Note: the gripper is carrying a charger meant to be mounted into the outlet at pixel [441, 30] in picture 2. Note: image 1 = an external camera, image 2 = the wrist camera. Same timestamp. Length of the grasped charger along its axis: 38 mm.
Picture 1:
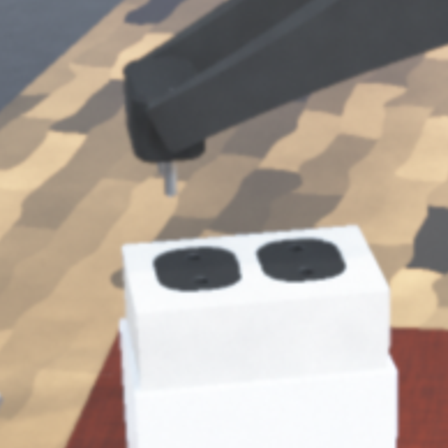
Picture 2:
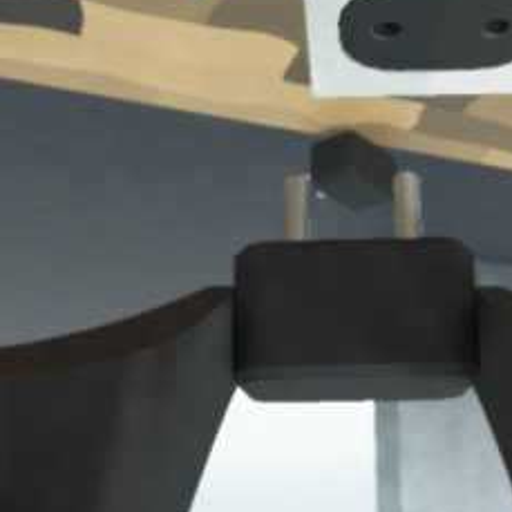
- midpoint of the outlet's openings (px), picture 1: (197, 268)
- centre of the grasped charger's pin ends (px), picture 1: (167, 183)
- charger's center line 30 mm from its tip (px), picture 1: (163, 98)
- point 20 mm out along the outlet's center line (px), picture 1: (194, 212)
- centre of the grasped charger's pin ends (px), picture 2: (351, 177)
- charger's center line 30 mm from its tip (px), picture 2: (355, 344)
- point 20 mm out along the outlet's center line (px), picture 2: (447, 135)
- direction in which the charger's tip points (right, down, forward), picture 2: [-0.02, -0.97, 0.26]
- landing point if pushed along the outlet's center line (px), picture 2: (348, 53)
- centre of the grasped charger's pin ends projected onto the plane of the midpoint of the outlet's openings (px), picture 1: (170, 250)
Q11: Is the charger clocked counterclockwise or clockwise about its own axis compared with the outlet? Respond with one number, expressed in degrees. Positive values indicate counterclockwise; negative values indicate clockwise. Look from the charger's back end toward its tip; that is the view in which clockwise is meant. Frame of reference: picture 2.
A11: 0
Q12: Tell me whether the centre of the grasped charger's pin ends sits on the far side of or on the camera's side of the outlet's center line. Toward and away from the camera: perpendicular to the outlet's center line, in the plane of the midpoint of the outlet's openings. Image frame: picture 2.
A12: far side
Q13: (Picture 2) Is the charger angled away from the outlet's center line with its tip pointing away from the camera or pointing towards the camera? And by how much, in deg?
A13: 0 deg
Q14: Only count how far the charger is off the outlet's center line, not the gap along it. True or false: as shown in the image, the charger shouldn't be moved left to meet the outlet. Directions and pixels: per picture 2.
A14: True
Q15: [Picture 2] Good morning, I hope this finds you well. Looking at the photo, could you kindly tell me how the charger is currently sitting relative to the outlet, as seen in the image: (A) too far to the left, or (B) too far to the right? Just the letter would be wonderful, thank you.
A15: A
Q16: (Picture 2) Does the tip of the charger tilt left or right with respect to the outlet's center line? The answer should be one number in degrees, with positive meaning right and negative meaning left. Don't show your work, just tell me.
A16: 0
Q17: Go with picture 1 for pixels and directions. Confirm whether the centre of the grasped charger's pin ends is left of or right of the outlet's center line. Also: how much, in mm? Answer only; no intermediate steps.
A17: left, 9 mm
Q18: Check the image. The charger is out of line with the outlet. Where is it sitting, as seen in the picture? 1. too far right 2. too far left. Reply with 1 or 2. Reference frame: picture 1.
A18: 2
